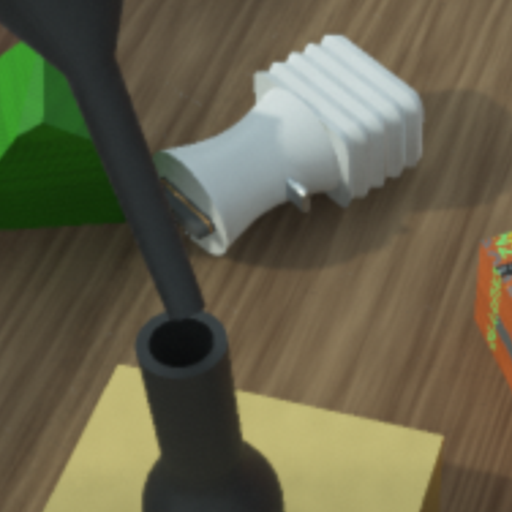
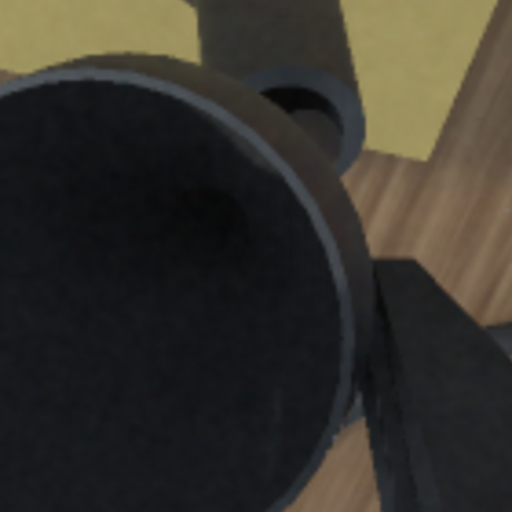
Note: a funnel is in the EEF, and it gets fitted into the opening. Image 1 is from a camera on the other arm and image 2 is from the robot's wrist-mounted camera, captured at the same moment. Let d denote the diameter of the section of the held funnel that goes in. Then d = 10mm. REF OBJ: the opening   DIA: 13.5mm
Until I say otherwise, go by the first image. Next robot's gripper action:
Tilt the funnel's tail end 11° right and 28° to the near side, pivoting on its tip. Shift the funnel 2.4 mm left and 2.3 mm to the near side. Then slide it straight in.
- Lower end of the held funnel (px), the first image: (187, 311)
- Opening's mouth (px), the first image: (181, 342)
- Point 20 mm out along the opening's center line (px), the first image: (167, 272)
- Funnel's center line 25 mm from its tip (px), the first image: (140, 193)
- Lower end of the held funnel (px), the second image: (307, 143)
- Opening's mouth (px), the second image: (286, 133)
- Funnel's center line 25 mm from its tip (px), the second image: (261, 182)
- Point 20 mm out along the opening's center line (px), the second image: (301, 236)
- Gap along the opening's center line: 6.2 mm
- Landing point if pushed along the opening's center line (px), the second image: (302, 113)
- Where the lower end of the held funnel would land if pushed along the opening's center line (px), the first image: (191, 331)
